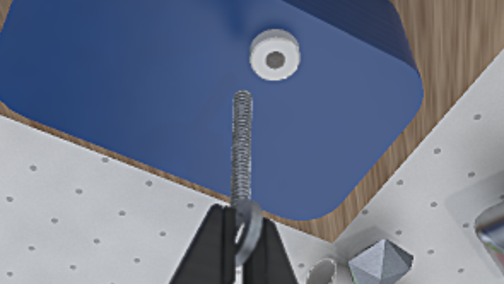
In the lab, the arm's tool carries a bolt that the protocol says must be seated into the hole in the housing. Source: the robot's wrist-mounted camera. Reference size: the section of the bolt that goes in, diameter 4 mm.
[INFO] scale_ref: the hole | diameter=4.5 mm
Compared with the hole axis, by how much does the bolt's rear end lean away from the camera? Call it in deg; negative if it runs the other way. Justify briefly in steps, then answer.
If it were straight, the bolt would be seen about 35° from end-on
It's seen about 42° from end-on
Its rear end leans 42 - 35 = 7° further from the camera, so its leading end points nearer to the camera
So: 7
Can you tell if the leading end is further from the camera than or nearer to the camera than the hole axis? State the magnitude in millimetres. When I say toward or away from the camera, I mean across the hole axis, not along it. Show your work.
Leading end at (242, 96), hole at (275, 60)
Gap along the axis ≈ 9.6 mm
Pushed straight in, it lands at (241, 71)
Its miss has a component of 8.2 px further from the camera
Scale that way ≈ 3.88 px/mm
Offset = 8.2 / 3.88 = 2.1 mm
So: 2.1 mm further
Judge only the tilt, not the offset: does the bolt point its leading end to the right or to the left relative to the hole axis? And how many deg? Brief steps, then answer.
Leading end at (242, 96)
30 mm back along its center line: (240, 202)
If it were straight, that would be at (247, 188)
The difference has a component of 8.8 px to the left
At about 5.28 px/mm, that's 8.8 / 5.28 = 1.7 mm
Its rear end leans asin(1.7 / 30) = 3° that way, so its leading end points to the right
So: 3 deg right
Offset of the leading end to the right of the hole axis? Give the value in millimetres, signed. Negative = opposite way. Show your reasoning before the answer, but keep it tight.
Leading end at (242, 96), hole at (275, 60)
Gap along the axis ≈ 9.6 mm
Pushed straight in, it lands at (241, 71)
Its miss has a component of 34.6 px to the left
Scale that way ≈ 4.5 px/mm
Offset = 34.6 / 4.5 = 7.7 mm
So: -7.7
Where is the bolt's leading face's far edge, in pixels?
(243, 102)
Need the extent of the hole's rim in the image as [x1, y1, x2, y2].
[265, 51, 285, 68]
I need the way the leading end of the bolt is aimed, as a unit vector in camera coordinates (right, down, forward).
[0.01, -0.79, 0.62]
